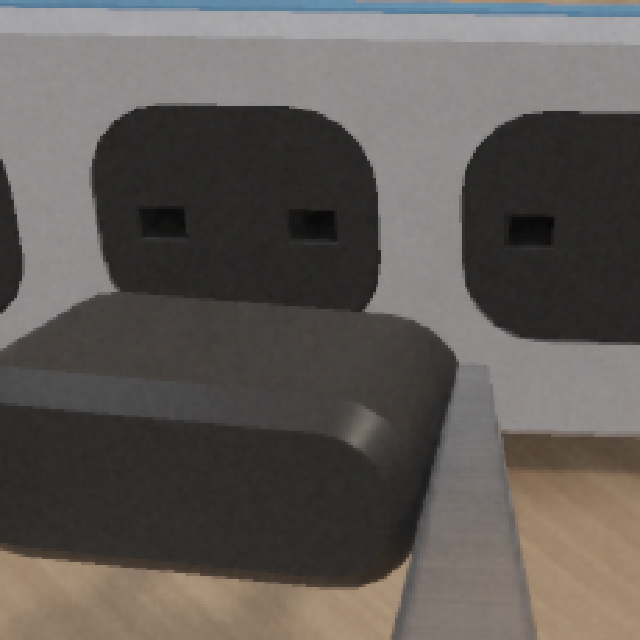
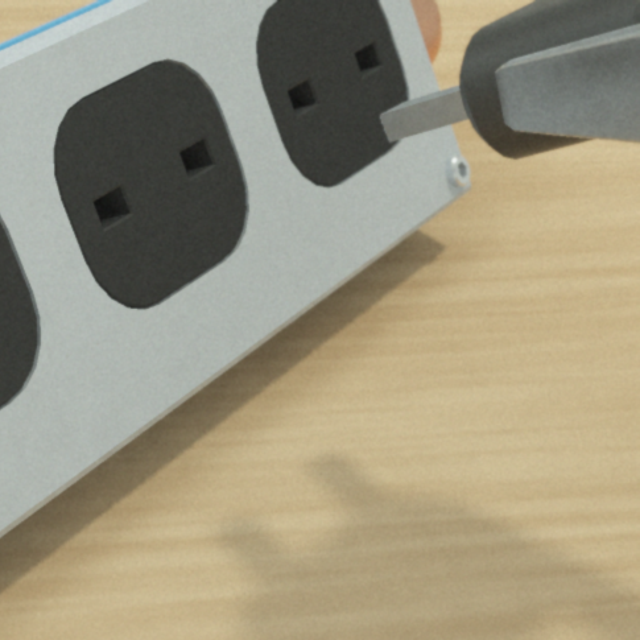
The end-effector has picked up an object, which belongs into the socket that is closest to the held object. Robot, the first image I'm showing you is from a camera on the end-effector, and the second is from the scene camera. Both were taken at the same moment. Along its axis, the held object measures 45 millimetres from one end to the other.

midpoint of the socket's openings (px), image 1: (237, 224)
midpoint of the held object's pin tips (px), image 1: (309, 332)
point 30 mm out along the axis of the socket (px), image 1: (173, 288)
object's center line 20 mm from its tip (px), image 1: (255, 390)
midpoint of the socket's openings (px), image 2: (156, 181)
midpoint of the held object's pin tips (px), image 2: (438, 99)
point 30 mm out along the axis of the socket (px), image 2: (316, 141)
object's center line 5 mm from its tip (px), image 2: (467, 90)
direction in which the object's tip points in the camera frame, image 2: [-0.58, 0.11, 0.80]
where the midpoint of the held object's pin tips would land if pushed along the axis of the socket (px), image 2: (228, 153)
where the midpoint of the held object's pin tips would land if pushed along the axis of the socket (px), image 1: (363, 241)
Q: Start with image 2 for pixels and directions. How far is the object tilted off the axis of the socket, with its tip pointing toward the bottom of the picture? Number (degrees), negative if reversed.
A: 2.0
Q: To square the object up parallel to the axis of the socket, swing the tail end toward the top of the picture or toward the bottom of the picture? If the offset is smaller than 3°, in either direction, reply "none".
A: none
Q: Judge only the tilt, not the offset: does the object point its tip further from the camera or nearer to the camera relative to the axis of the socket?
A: further
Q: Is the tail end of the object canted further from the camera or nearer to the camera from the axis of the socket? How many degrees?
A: 4.3° nearer
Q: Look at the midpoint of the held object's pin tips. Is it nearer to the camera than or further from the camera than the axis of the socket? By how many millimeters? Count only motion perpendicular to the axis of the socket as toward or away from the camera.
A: 18 mm further
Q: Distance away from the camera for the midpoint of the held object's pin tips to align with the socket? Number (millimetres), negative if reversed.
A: -18
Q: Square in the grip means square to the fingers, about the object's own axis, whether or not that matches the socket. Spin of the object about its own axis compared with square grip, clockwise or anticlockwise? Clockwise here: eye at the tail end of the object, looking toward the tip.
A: clockwise
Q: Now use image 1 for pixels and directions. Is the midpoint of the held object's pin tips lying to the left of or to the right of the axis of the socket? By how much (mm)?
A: 18 mm right
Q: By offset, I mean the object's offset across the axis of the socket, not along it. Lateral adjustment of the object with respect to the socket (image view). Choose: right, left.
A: Left
